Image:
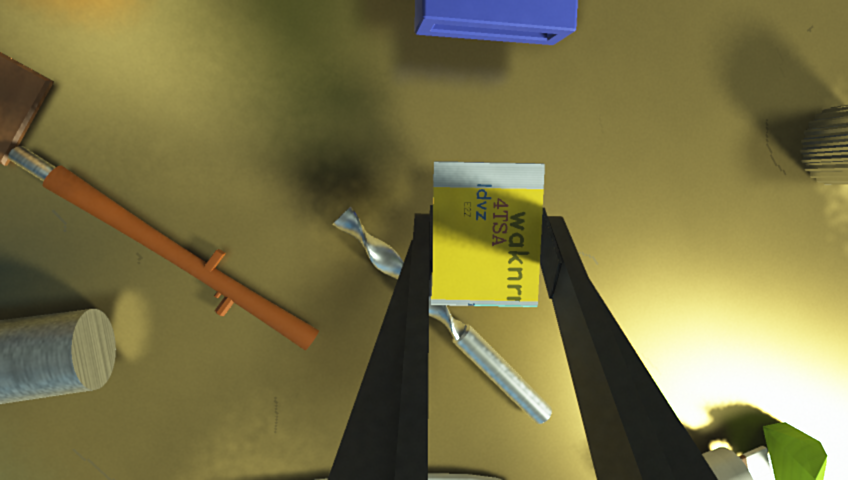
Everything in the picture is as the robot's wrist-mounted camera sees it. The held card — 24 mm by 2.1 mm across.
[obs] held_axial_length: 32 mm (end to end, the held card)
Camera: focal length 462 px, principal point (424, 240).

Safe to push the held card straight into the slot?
Not yet. Turn the held card 10.4 deg clockwise, as seen from its back end. Then push it straight in.
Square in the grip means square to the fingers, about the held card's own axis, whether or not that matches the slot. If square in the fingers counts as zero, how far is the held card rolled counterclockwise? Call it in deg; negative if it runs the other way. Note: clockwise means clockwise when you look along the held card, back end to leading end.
0.0
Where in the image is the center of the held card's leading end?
(488, 162)
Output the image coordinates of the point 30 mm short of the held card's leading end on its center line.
(484, 296)
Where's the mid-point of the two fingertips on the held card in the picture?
(485, 224)
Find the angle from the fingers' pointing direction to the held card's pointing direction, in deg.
57.6 deg
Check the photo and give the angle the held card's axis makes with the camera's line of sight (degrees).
87.2 deg
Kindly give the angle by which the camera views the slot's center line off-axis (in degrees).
72.7 deg
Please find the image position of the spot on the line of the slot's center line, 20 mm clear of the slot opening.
(490, 128)
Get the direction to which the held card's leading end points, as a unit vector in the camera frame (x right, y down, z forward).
[0.02, -0.99, -0.12]
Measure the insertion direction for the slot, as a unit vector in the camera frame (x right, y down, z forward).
[0.02, -0.99, -0.12]
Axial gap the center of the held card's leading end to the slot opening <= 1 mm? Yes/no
No
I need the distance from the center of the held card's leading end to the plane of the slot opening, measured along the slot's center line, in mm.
27 mm
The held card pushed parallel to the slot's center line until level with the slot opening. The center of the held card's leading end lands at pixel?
(493, 32)
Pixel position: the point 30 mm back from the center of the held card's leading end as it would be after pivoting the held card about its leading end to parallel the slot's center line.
(484, 296)
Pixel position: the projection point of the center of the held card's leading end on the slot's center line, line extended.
(489, 162)
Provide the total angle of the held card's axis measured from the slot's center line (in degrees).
0.0 deg
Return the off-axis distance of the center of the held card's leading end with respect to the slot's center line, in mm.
0 mm
